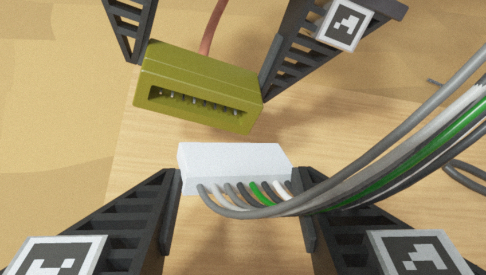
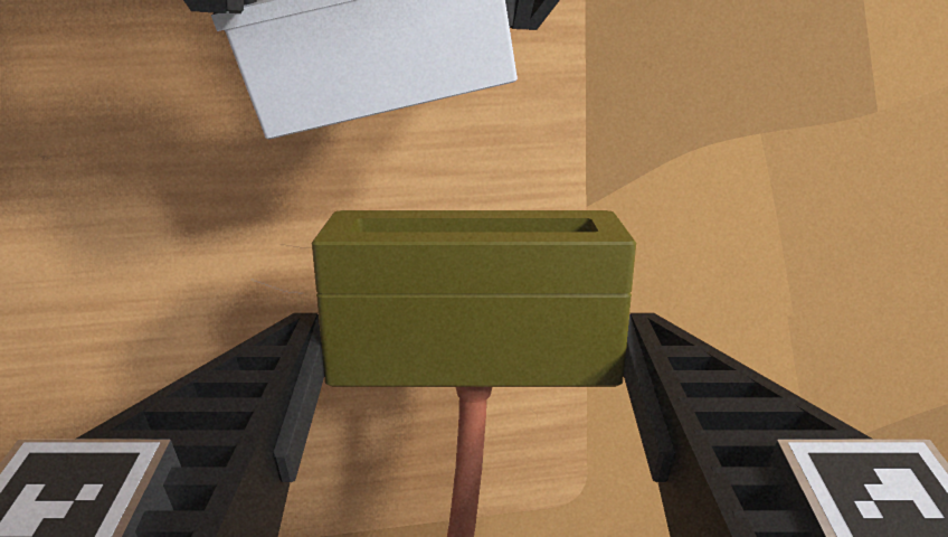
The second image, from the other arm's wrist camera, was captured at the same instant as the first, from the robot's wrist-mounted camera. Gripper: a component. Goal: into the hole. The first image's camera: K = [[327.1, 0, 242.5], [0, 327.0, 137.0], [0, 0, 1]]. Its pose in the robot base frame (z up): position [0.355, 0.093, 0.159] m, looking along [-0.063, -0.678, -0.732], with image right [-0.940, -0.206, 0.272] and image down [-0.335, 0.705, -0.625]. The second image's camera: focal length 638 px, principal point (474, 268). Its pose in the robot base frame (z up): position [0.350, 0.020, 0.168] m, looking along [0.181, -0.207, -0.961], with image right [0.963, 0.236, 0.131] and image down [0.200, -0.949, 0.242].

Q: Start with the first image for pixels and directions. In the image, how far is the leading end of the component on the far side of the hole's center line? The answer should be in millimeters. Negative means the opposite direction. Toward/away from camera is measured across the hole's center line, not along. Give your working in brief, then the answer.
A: The first image: leading end at (229, 150), hole at (199, 106)
The second image: leading end at (391, 104), hole at (474, 224)
Let g be the gap along the axis, d the offset away from the first image's camera, and s the offset to the right in the first image
s ≈ 10.8 mm
In the first image it looks 14.5 mm out along the axis: 0.62 g + 0.79 d - 0.06 s = 14.5
In the second image it looks 17.4 mm out along the axis: 0.96 g + 0.28 d - 0.1 s = 17.4
Solving: g = 17.7 mm, d = 5.3 mm
=> 5.3
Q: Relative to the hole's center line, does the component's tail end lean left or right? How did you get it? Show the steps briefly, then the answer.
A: Leading end at (229, 150)
10 mm back along its center line: (238, 168)
If it were straight, that would be at (231, 171)
The difference has a component of 7.3 px right
At about 3.06 px/mm, that's 7.3 / 3.06 = 2.4 mm
Its tail end leans asin(2.4 / 10) = 14° that way, so its leading end points left
=> right
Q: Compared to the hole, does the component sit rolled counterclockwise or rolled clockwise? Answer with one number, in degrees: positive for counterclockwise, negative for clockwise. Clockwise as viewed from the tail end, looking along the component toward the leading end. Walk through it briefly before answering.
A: Across its leading end, its midline runs from (177, 149) to (276, 150)
Matched to the hole, that would run from (179, 144) to (273, 154)
So it's rolled about 7° counterclockwise
=> 7
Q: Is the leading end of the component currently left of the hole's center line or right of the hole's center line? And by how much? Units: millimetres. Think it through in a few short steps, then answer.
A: Leading end at (229, 150), hole at (199, 106)
Gap along the axis ≈ 17.9 mm
Pushed straight in, it lands at (227, 117)
Its miss has a component of 28.5 px right
Scale that way ≈ 2.63 px/mm
Offset = 28.5 / 2.63 = 10.8 mm
=> 10.8 mm right
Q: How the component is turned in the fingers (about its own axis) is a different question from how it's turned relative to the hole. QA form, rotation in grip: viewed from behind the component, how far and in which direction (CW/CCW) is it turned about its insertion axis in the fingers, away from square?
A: 15° CW
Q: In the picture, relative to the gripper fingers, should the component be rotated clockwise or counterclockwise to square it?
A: It should be rotated counterclockwise.
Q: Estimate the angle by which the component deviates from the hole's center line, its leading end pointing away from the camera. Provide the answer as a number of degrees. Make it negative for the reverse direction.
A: 6
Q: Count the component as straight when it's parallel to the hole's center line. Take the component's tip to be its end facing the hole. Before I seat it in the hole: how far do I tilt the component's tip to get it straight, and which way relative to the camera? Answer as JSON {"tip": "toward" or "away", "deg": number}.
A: {"tip": "toward", "deg": 6}
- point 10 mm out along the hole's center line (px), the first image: (198, 124)
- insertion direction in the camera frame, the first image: [-0.07, -0.69, 0.72]
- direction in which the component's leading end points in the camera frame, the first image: [-0.31, -0.59, 0.75]
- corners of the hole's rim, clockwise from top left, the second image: (356, 217), (591, 217), (599, 232), (348, 232)
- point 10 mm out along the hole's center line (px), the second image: (474, 160)
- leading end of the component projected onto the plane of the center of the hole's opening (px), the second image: (397, 222)
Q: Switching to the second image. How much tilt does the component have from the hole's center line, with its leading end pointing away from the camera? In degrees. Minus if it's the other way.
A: 10
